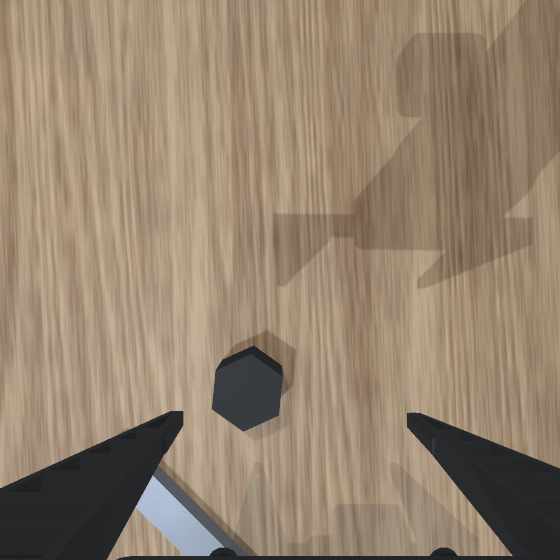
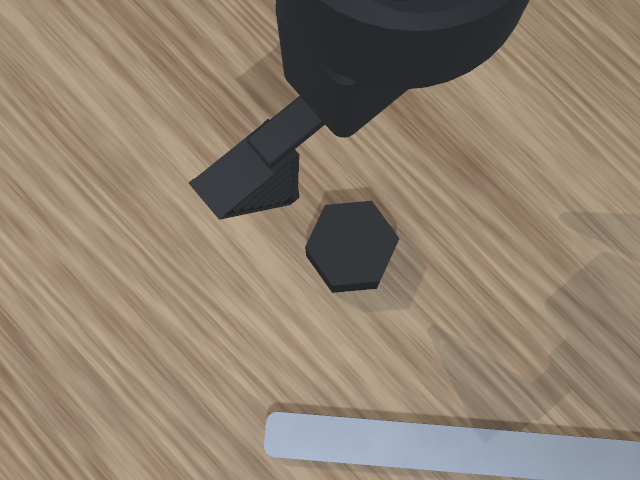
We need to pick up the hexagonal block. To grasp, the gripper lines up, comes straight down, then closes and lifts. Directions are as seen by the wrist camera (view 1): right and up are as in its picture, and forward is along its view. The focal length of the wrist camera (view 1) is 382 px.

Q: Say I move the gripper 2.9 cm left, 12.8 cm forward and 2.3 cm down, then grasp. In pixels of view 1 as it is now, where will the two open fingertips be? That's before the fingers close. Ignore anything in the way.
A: (188, 387) and (310, 388)

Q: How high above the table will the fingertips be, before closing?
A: 1.2 cm

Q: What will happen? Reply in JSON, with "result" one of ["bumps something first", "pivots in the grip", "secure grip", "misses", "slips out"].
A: {"result": "secure grip"}

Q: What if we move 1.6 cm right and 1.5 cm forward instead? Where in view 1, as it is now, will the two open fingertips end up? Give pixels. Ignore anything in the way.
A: (228, 406) and (432, 407)

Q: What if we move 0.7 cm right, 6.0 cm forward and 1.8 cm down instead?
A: (222, 411) and (383, 412)

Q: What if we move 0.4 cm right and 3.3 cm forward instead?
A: (209, 393) and (393, 395)

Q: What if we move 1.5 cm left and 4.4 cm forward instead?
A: (176, 387) and (350, 388)

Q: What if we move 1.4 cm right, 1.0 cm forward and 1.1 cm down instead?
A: (221, 436) and (430, 437)

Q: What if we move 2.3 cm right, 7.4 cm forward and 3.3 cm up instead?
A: (253, 317) and (403, 318)
